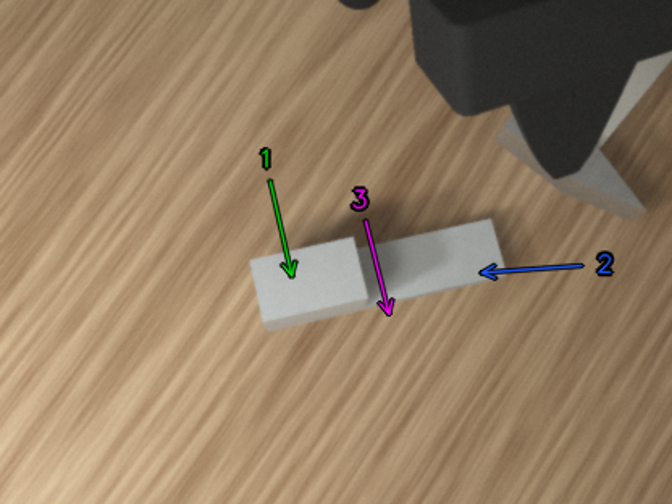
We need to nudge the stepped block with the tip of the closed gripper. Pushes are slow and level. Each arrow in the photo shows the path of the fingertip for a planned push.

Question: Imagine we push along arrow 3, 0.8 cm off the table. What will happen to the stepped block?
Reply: It slides, and turns clockwise by about 40° (seen from above).

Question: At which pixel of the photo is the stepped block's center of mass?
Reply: (345, 279)

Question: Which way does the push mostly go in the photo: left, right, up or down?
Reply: down
